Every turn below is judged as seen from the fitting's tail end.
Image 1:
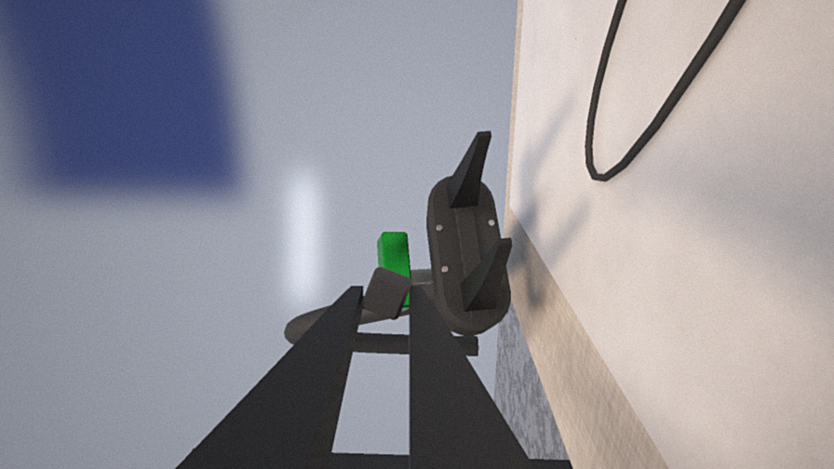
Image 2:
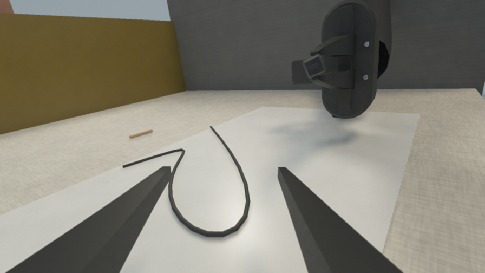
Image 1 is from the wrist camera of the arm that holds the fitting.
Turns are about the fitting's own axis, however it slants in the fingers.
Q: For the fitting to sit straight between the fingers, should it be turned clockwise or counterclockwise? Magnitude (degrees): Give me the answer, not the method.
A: counterclockwise, 21°
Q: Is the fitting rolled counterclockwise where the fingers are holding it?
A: no
